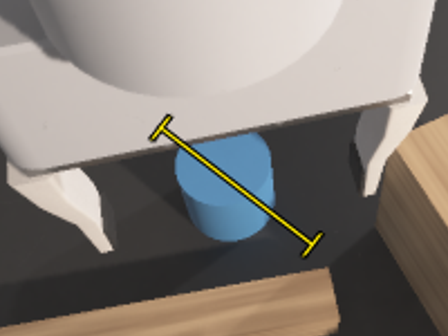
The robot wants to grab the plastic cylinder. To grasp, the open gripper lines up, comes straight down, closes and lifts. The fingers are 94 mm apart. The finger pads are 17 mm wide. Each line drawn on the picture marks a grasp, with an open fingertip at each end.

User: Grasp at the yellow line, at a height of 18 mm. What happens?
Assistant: It's held firmly, and lifts cleanly.
